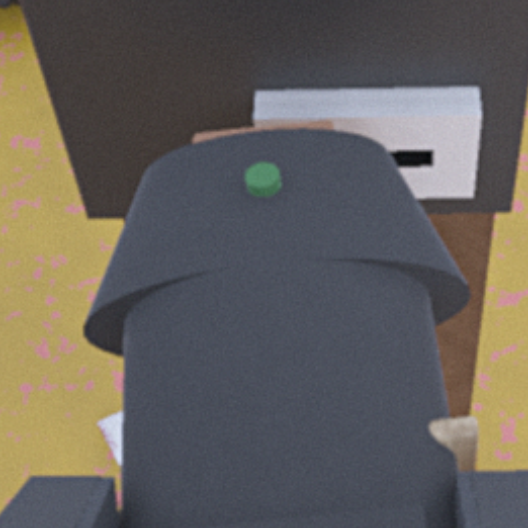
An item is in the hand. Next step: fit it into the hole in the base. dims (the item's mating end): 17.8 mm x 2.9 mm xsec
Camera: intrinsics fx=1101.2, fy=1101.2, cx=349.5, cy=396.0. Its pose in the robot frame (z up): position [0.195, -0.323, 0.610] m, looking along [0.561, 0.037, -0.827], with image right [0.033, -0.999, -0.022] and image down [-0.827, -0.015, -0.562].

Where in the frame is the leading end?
(264, 134)

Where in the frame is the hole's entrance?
(367, 159)

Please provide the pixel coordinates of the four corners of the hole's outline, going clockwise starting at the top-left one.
(301, 151), (434, 149), (433, 167), (302, 169)

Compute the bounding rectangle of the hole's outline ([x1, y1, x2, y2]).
[301, 149, 434, 169]

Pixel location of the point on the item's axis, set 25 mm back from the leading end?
(275, 286)

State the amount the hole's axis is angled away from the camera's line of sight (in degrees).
43.7

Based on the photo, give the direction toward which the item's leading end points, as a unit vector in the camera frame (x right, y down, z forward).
[-0.09, -0.83, 0.55]

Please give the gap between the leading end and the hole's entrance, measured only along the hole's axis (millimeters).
6

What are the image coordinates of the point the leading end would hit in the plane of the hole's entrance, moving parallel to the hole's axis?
(266, 103)

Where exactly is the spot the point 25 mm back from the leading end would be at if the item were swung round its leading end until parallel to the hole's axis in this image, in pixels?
(255, 285)

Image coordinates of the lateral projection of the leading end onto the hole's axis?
(368, 190)

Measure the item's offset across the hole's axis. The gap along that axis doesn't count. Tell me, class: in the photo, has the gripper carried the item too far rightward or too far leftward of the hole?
It has carried it too far leftward.

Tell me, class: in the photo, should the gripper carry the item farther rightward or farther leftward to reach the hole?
It should carry it farther rightward.

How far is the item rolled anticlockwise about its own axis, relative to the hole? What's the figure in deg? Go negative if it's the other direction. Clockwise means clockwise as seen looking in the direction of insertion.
1.6

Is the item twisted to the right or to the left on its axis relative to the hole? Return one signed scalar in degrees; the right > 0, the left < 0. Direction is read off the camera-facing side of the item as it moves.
-1.6

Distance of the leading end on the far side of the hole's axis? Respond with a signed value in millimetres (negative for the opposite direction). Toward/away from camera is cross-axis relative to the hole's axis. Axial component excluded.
-9

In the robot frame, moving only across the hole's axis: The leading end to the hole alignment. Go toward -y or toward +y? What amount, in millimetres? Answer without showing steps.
13 mm -y

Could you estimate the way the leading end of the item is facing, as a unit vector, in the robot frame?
[0.99, 0.13, 0.01]

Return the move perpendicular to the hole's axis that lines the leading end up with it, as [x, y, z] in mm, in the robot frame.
[0.5, -13.2, -10.2]
